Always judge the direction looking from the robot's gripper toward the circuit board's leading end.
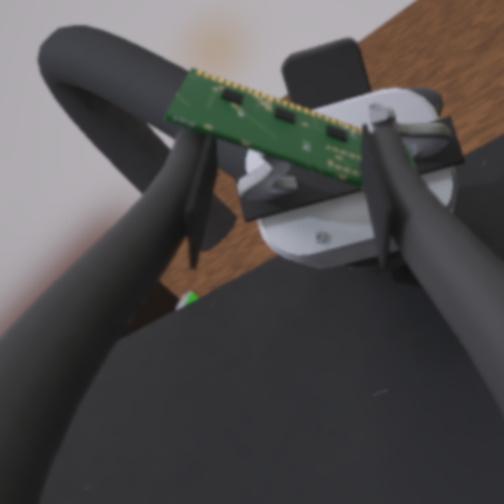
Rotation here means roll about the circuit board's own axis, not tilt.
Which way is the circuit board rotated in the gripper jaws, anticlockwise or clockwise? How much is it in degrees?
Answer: 21° clockwise

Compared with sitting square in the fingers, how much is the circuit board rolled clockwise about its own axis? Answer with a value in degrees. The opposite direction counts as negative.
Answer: 21
